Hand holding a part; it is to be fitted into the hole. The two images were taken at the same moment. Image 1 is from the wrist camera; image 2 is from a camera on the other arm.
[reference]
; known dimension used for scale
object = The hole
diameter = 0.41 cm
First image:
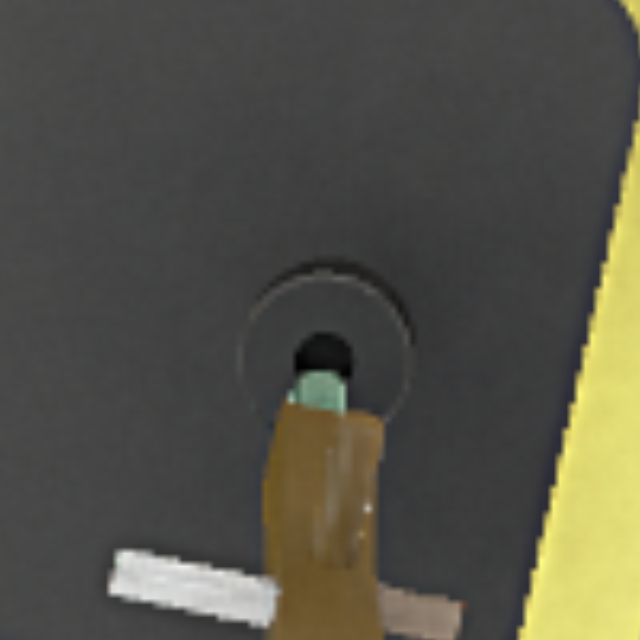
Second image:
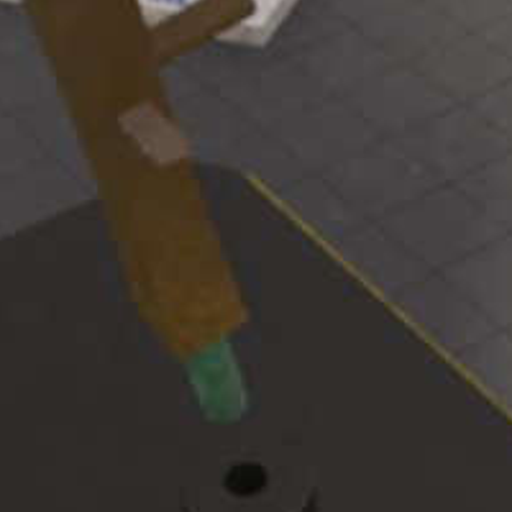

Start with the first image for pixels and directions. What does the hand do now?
Tilt the part's back end 10.0° up in the image, pivoting on its leading end. Move the part 0.0010 m up in the image. Then slide it straight in.
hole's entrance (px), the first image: [324, 361]
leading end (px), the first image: [319, 397]
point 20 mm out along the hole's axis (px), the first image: [313, 400]
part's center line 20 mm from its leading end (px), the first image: [319, 502]
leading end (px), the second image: [225, 404]
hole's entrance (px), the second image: [246, 479]
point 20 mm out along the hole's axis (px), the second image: [222, 314]
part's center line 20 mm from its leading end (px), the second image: [168, 245]
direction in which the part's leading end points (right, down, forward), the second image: [0.11, 0.54, 0.84]
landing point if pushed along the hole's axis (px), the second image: [238, 486]
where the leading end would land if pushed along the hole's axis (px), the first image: [325, 376]
